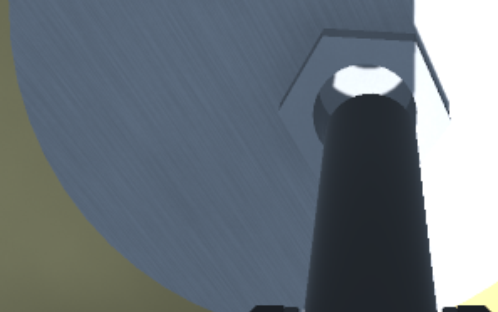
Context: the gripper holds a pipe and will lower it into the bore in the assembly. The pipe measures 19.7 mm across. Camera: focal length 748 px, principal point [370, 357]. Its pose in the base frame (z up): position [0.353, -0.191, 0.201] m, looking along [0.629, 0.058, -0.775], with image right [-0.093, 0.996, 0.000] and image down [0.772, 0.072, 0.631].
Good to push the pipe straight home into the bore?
Yes. It's lined up and straight, so guide it straight in.

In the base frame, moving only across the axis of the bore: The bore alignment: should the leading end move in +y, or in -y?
-y

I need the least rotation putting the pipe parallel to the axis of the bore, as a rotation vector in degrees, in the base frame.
[0, 0, 0]
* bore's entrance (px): [365, 117]
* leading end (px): [370, 139]
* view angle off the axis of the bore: 21°
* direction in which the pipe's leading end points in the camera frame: [0.00, -0.63, 0.78]
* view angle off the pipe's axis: 23°
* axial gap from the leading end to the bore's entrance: 12.0 mm
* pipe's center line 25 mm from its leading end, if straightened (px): [370, 193]
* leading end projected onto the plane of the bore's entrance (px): [370, 117]
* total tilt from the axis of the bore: 0°
